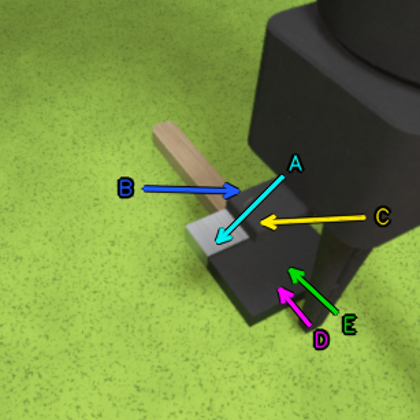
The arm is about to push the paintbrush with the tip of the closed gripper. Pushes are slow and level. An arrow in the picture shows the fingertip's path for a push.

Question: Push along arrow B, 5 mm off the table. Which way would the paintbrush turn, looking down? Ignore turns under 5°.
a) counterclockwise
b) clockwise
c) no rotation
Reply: b
